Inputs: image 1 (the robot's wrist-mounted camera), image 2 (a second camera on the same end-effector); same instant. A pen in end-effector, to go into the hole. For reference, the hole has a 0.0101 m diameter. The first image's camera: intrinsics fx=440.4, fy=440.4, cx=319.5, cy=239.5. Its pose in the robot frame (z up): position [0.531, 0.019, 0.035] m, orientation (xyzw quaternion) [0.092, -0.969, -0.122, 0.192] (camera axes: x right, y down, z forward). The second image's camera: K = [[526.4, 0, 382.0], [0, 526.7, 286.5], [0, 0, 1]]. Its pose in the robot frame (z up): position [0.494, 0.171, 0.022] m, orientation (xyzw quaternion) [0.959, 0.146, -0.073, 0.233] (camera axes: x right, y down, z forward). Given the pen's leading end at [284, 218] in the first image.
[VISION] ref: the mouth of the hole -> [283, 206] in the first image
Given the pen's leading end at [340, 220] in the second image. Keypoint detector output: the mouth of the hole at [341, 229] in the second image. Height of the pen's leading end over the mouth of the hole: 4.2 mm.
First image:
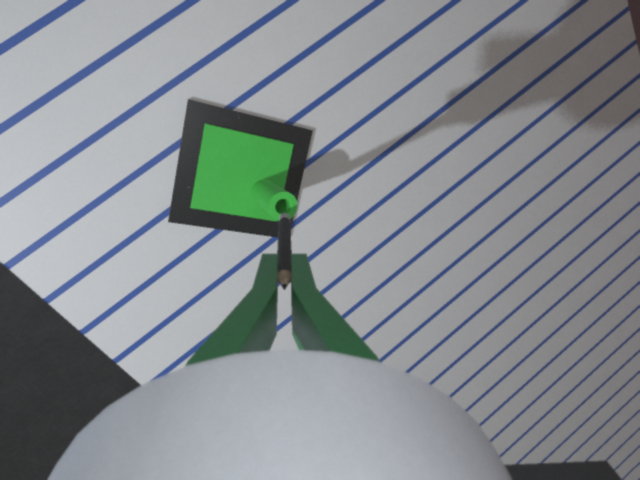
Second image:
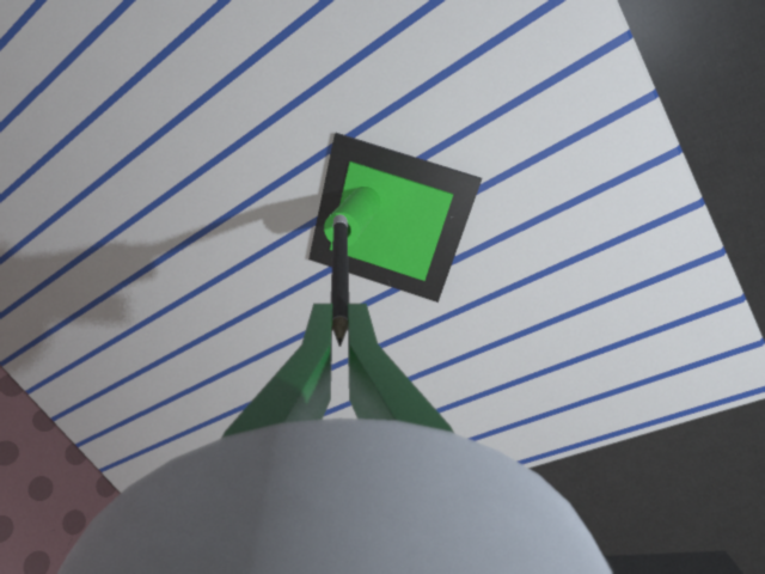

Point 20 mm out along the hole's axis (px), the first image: [292, 213]
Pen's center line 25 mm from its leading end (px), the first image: [284, 228]
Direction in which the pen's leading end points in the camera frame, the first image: [-0.08, -0.28, 0.96]
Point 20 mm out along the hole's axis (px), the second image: [330, 243]
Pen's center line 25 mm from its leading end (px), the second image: [340, 238]
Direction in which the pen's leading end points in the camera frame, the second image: [-0.07, -0.45, 0.89]
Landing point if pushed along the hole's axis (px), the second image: [342, 218]
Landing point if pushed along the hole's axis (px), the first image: [282, 216]
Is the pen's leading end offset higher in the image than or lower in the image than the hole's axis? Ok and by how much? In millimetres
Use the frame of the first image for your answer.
6.6 mm lower
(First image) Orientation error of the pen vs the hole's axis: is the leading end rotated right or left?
Right
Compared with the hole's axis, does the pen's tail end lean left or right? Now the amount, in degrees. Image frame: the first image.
16° left
